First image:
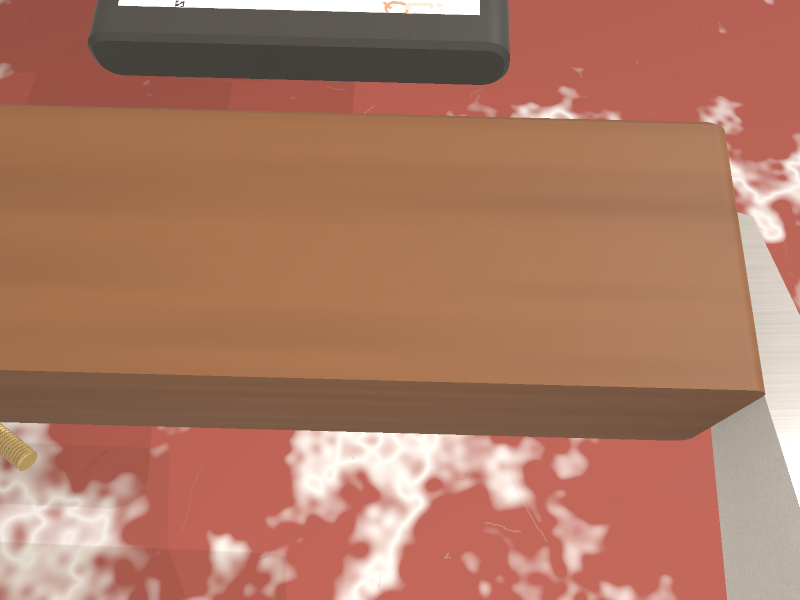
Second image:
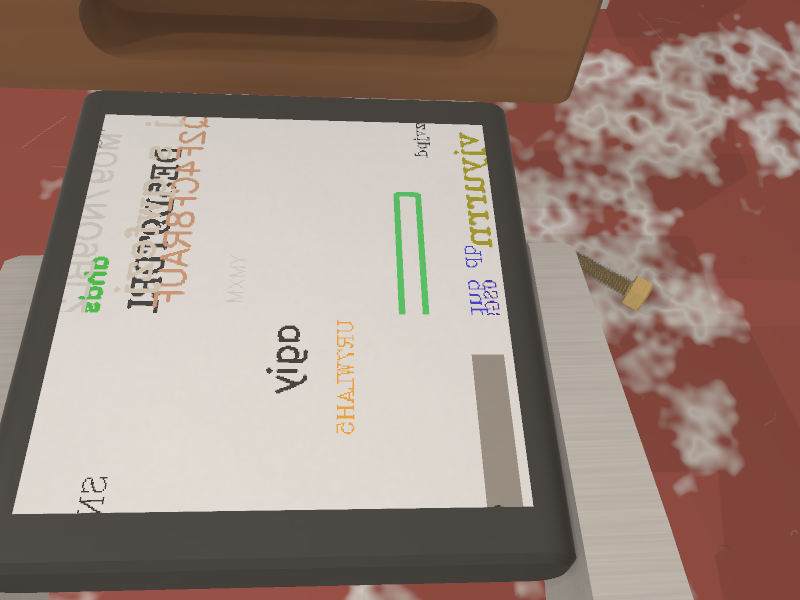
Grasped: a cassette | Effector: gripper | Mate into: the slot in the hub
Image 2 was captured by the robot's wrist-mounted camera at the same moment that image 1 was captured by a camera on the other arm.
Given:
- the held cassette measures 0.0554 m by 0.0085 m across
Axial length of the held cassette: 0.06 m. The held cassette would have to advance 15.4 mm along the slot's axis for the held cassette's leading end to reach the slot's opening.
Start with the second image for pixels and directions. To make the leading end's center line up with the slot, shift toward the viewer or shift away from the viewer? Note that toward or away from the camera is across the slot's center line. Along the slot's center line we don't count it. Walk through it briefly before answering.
The second image: leading end at (300, 116), slot at (294, 31)
The first image: leading end at (299, 63), slot at (298, 157)
Let g be the gap along the axis, d the offset away from the second image's camera, and s the offset to the right in the second image
s ≈ 1.3 mm
In the second image it looks 10.7 mm out along the axis: 0.62 g + 0.78 d - 0.01 s = 10.7
In the first image it looks 12.1 mm out along the axis: 0.85 g - 0.51 d - 0.12 s = 12.1
Solving: g = 15.3 mm, d = 1.5 mm
So: toward
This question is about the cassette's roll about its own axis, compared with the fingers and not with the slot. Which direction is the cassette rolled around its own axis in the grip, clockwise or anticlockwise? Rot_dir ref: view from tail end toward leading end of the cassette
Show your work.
Across its leading end, its midline runs from (93, 110) to (497, 122)
Square in the fingers, that would run from (97, 120) to (499, 113)
So it's rolled about 4° clockwise
So: clockwise
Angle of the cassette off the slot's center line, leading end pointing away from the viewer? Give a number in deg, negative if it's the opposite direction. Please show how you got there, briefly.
Leading end at (300, 116)
50 mm back along its center line: (284, 477)
If it were straight, that would be at (286, 477)
The difference has a component of 0.3 px toward the viewer
At about 3.52 px/mm, that's 0.3 / 3.52 = 0.1 mm
Its tail end leans asin(0.1 / 50) = 0° that way
So: 0
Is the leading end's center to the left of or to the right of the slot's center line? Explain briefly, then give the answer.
Leading end at (300, 116), slot at (294, 31)
Gap along the axis ≈ 15.4 mm
Pushed straight in, it lands at (302, 40)
Its miss has a component of 9.1 px to the right
Scale that way ≈ 7.05 px/mm
Offset = 9.1 / 7.05 = 1.3 mm
So: right
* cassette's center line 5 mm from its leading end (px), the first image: (302, 33)
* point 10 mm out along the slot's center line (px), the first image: (304, 90)
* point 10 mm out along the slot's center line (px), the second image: (291, 79)
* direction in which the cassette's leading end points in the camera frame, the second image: [-0.04, -0.84, 0.54]
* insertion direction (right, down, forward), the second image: [-0.04, -0.84, 0.54]
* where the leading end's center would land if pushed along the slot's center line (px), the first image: (290, 163)
